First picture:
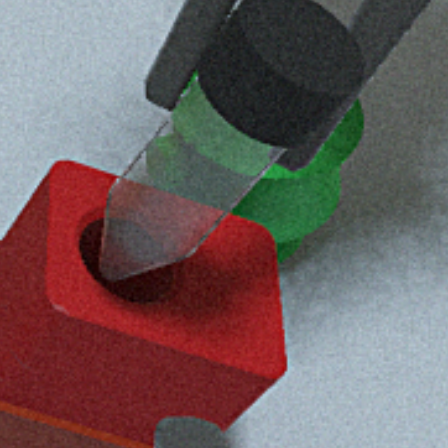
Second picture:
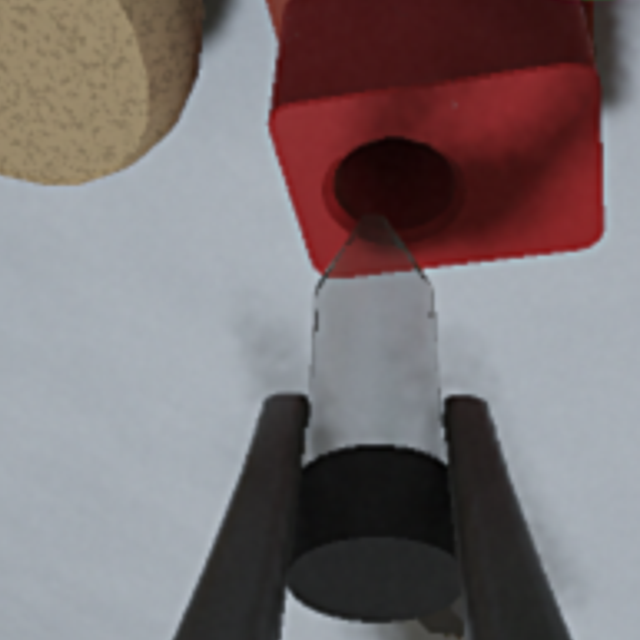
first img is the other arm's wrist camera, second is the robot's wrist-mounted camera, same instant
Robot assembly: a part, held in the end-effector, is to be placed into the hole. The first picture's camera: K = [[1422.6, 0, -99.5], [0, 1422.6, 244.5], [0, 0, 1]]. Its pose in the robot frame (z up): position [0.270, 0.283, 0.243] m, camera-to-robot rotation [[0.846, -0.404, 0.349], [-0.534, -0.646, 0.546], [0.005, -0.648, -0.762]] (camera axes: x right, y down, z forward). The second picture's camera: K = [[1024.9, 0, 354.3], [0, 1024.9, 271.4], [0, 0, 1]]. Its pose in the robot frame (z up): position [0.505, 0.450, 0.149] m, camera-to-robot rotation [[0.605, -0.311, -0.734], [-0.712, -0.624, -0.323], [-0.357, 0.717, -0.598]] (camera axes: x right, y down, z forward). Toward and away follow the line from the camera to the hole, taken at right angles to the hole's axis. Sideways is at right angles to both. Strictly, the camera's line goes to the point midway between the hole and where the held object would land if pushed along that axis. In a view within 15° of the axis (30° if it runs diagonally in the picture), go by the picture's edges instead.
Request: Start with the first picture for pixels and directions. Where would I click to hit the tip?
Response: [109, 270]
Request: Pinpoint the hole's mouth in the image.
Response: [130, 254]
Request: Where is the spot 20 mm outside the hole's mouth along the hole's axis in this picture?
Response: [184, 187]
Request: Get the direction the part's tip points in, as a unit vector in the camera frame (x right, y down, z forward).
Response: [-0.36, 0.57, 0.74]
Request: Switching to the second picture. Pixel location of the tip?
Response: [373, 223]
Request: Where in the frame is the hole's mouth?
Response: [394, 193]
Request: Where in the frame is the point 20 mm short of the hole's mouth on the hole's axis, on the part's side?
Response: [394, 287]
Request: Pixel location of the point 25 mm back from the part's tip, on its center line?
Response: [374, 344]
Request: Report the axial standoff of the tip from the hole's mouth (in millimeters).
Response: 0
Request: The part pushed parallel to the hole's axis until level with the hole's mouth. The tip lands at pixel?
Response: [373, 222]
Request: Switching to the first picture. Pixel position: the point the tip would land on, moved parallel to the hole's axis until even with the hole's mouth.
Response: [109, 271]
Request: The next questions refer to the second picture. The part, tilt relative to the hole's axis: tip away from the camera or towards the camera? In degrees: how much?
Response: 0°
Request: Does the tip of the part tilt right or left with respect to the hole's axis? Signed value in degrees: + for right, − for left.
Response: -1
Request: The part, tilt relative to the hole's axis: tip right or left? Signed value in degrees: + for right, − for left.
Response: -1
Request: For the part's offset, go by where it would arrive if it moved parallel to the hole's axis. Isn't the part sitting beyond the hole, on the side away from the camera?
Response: Yes
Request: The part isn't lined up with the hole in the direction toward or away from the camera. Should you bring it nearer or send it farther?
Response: Nearer
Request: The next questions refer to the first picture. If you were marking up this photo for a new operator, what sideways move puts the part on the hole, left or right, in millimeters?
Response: Right, 1 mm
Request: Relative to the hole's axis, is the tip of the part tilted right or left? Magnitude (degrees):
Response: 1° left
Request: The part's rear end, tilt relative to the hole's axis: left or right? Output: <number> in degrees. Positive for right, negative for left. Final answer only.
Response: 1
